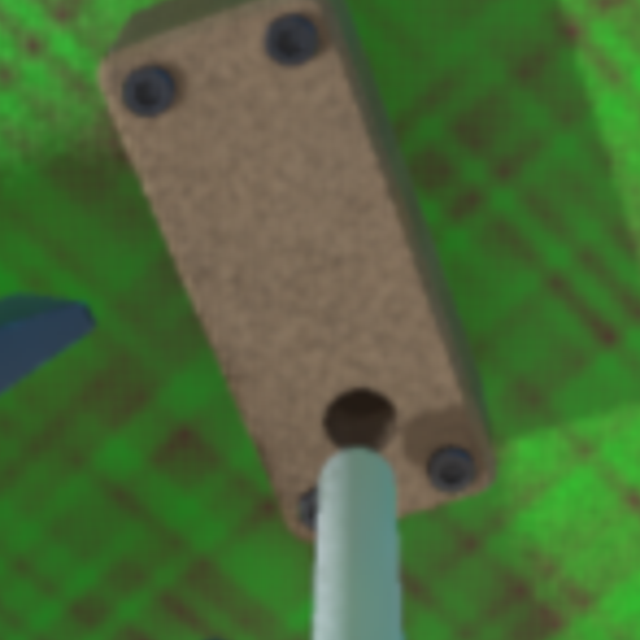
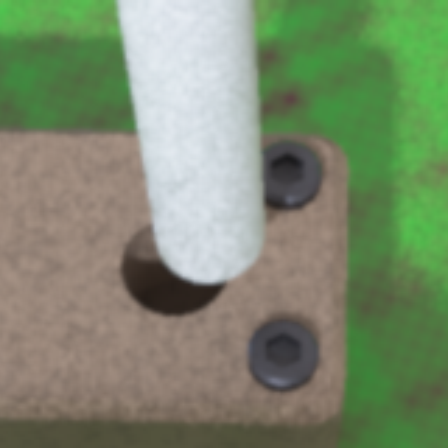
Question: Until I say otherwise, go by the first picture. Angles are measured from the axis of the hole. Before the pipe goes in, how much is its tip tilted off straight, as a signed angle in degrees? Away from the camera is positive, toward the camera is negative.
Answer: +2°

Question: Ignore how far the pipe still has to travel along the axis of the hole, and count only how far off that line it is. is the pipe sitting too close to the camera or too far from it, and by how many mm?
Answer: too far from the camera, 3.7 mm
